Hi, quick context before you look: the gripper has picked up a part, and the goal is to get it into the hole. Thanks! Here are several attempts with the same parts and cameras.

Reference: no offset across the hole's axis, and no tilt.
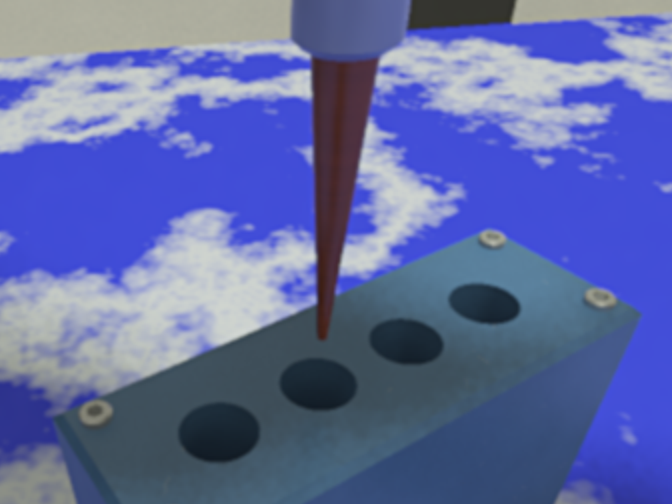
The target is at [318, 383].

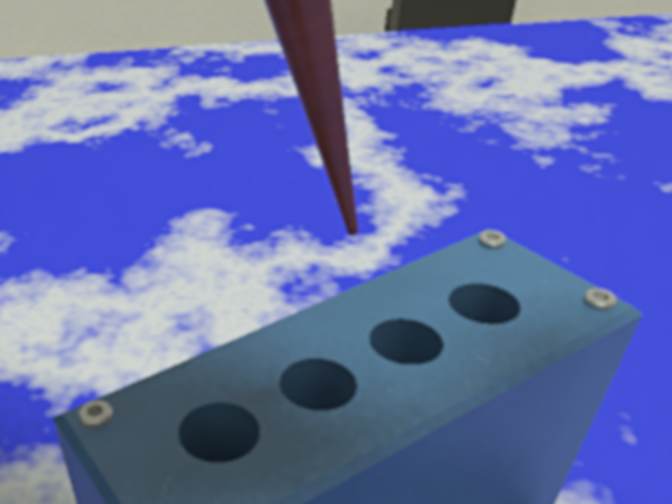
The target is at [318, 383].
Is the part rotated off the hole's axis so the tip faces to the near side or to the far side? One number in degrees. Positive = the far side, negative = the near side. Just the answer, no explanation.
12

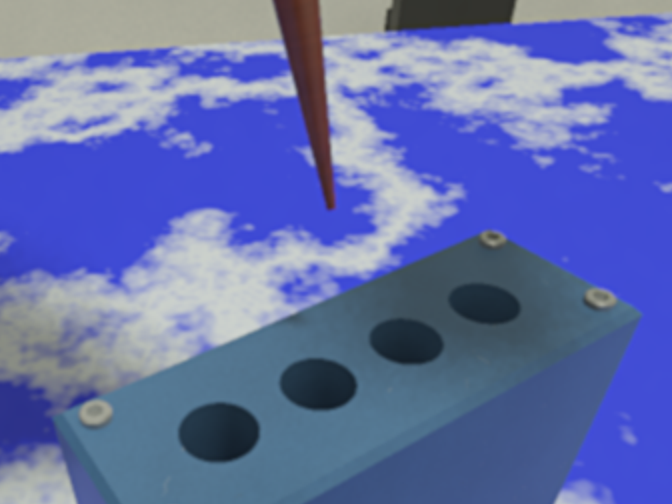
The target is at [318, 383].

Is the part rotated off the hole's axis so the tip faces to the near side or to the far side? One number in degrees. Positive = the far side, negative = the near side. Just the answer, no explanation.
-6

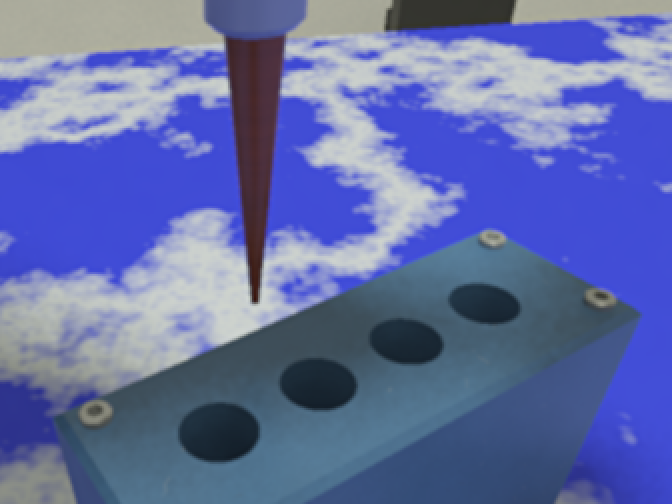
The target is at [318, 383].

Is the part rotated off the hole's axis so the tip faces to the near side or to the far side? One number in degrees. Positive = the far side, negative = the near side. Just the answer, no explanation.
0

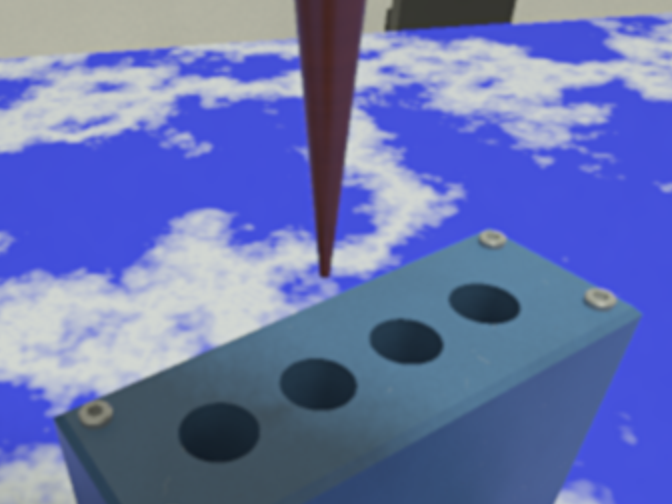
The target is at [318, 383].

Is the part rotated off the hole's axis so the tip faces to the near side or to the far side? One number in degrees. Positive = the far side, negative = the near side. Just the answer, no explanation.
7

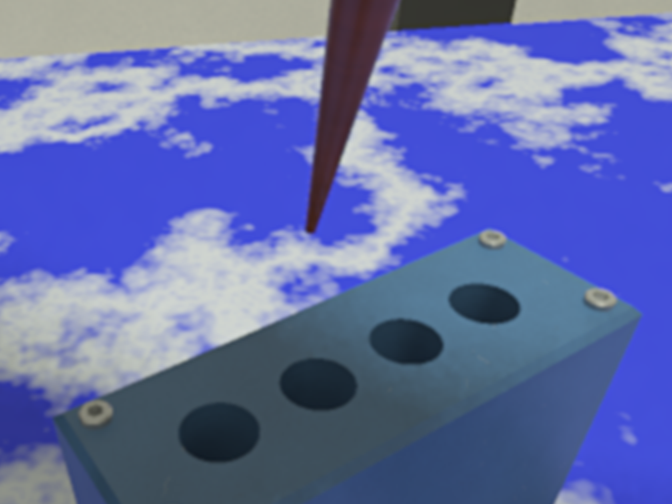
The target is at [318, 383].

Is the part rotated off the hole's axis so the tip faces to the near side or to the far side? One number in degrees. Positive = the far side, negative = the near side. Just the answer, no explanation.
15

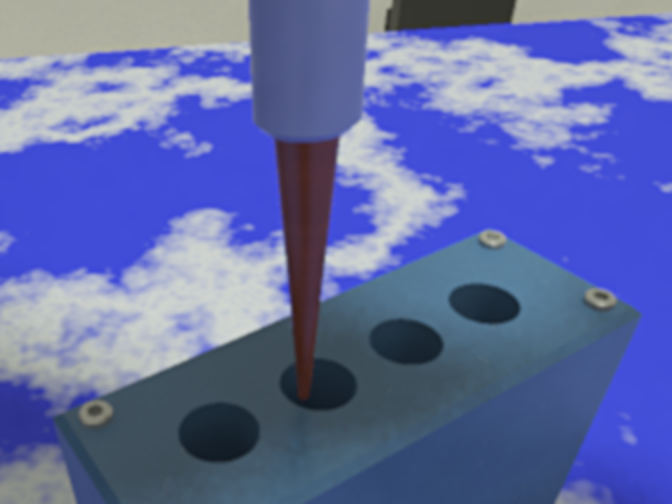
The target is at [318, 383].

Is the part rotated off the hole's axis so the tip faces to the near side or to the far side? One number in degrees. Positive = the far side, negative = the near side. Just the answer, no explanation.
-2
